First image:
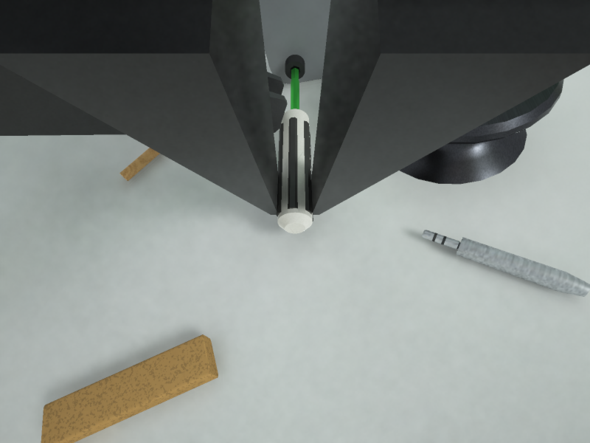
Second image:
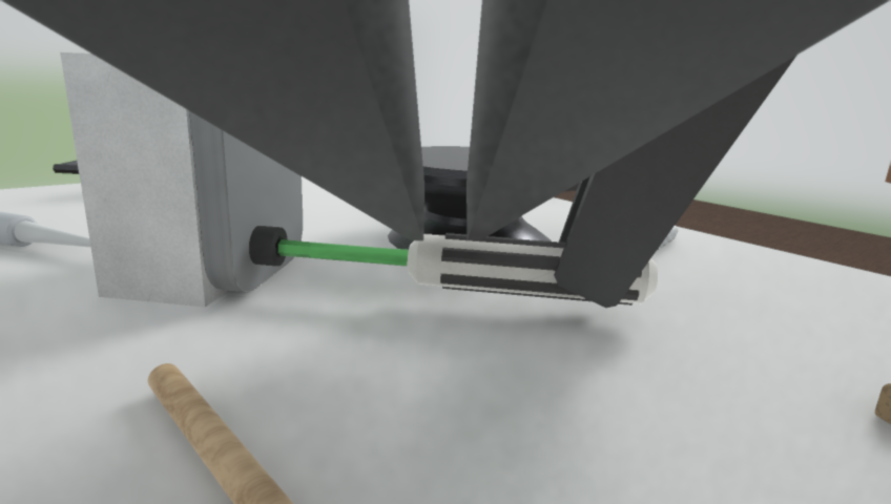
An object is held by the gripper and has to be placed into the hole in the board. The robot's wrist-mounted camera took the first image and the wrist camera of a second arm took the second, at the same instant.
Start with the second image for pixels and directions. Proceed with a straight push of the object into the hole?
Not yet. Roll the object 12° counterclockwise, as seen from its tail end. Then slide it straight in.
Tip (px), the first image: [295, 71]
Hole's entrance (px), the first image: [295, 70]
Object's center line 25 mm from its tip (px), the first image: [295, 98]
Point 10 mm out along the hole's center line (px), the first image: [295, 81]
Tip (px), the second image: [280, 247]
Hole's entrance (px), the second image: [279, 246]
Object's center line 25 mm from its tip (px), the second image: [362, 254]
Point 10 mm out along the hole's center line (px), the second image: [312, 249]
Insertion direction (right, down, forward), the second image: [-0.99, -0.08, 0.12]
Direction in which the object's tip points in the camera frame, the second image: [-0.99, -0.08, 0.12]
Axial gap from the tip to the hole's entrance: 0.1 mm
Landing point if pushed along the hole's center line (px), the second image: [279, 247]
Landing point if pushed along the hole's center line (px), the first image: [295, 71]
